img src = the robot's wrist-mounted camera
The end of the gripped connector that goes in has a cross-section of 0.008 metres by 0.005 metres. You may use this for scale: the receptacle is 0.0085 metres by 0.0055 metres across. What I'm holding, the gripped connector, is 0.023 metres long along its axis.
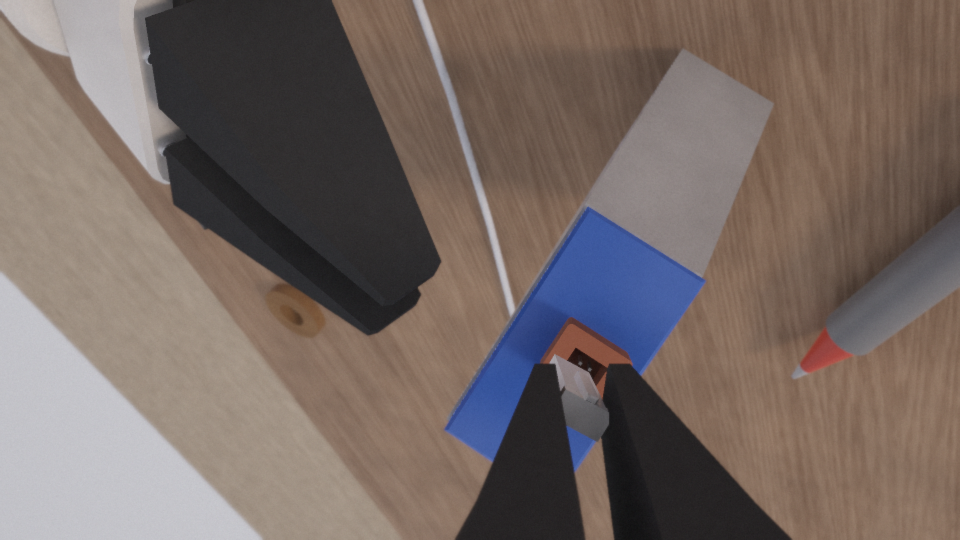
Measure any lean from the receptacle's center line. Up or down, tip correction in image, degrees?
Down 5°

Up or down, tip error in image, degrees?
Up 5°

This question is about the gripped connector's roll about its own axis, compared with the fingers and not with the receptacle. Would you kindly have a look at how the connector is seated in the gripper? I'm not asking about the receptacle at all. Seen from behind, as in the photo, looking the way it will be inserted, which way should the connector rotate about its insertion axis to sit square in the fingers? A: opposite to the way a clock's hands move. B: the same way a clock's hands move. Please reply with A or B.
A

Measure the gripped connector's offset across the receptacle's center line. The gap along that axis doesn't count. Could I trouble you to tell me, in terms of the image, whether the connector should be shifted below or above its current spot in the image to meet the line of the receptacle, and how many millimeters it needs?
Below, 2 mm

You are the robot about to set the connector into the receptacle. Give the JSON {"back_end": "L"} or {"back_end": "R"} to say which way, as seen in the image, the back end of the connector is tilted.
{"back_end": "R"}

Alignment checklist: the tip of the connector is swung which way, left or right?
left

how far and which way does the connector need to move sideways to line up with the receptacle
4 mm right

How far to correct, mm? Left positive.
-4 mm

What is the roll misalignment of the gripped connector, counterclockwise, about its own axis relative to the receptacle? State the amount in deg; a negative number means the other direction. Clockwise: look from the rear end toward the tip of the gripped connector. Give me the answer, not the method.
3

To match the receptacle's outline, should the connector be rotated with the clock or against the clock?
with
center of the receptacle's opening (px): [585, 368]
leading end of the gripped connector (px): [565, 373]
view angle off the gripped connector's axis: 19 degrees
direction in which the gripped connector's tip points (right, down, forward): [0.00, -0.16, 0.99]
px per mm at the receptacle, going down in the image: 4.4

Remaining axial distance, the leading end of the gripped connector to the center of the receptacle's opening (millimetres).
Hard to tell when looking along the axis: about 6 to 22 mm. A side view would settle it.
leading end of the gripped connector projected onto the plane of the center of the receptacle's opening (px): [565, 357]
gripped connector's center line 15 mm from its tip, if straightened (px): [565, 392]
